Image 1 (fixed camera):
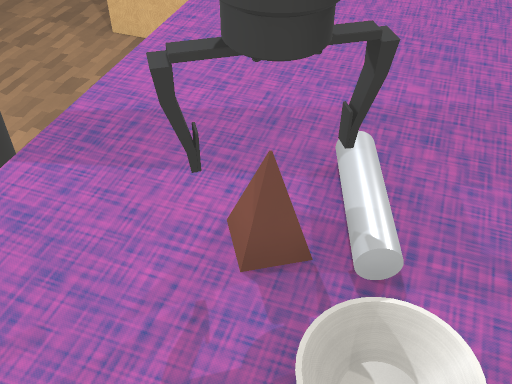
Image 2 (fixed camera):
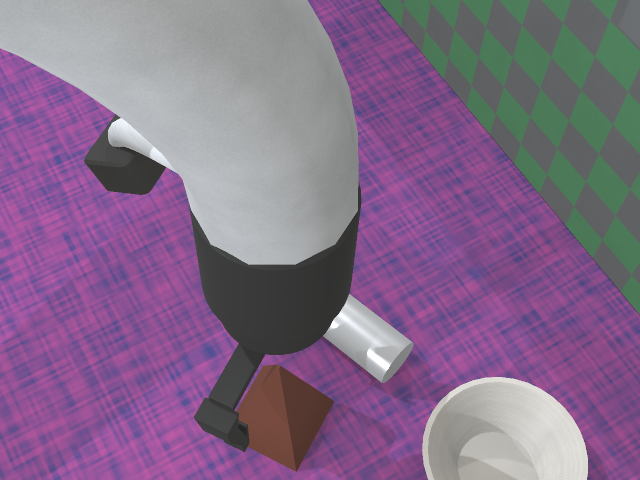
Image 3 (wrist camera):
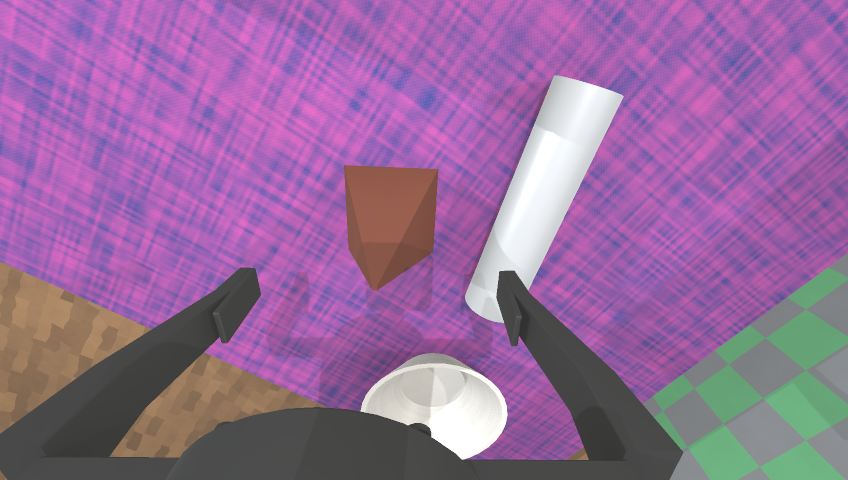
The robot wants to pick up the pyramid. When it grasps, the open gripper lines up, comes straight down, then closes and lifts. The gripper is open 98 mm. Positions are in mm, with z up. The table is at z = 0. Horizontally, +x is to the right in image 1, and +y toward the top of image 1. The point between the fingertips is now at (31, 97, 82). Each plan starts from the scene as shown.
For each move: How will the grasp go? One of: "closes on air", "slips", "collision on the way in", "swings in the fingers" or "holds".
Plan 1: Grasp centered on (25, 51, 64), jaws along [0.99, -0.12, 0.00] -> closes on air
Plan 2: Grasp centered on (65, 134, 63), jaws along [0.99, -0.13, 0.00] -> closes on air
